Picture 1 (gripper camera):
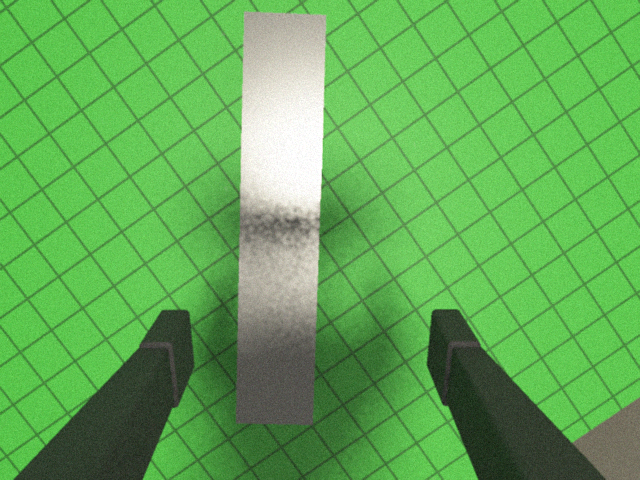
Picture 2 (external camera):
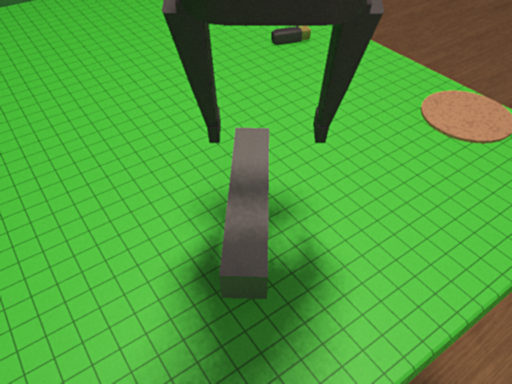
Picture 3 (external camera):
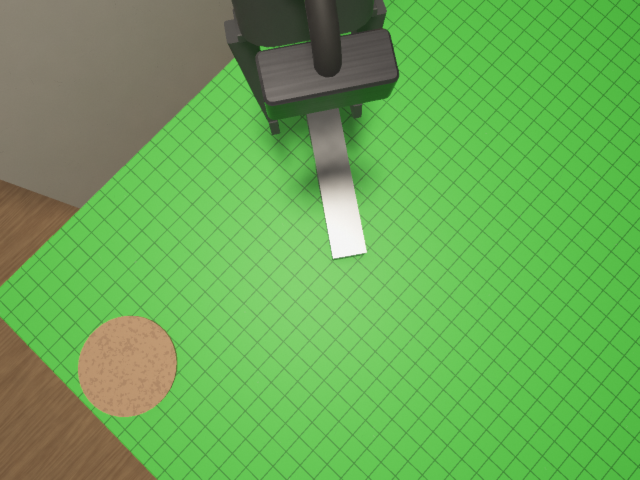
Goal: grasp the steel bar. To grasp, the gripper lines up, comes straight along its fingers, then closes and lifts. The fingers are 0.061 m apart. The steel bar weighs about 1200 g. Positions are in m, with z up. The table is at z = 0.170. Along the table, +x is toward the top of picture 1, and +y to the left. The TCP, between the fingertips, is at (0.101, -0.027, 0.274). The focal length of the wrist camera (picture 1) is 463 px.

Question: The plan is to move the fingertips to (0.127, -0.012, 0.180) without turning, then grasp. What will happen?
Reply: It's held firmly, and lifts cleanly.
